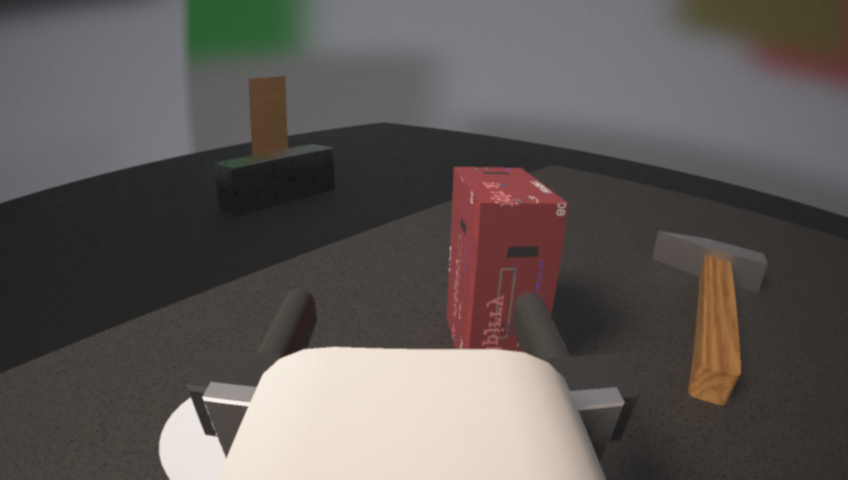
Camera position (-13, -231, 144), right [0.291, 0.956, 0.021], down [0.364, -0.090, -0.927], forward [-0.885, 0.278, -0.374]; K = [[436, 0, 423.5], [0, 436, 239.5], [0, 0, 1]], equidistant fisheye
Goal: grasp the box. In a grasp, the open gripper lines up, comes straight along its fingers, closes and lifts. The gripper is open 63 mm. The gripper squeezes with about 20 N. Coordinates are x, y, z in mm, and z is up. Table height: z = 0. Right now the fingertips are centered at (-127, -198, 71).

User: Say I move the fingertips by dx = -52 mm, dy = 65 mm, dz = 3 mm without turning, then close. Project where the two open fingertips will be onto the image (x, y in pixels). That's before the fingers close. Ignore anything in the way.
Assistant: (452, 227) and (581, 229)

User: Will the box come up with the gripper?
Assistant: Yes.
